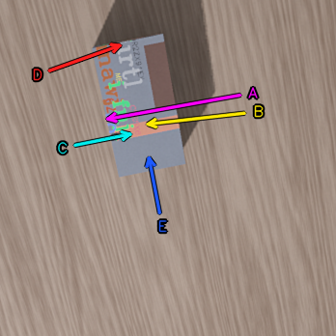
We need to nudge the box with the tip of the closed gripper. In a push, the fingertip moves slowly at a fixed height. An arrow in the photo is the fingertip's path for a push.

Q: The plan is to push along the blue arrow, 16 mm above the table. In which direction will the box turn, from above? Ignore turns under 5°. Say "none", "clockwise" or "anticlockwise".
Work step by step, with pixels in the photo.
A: The push goes from (159, 212) to (149, 158).
In the photo, it goes mostly up.
The center of mass is at (139, 104).
The push's line passes through the center of mass.
Pushing up, through the center of mass, slides it with almost no turn.
Answer: none
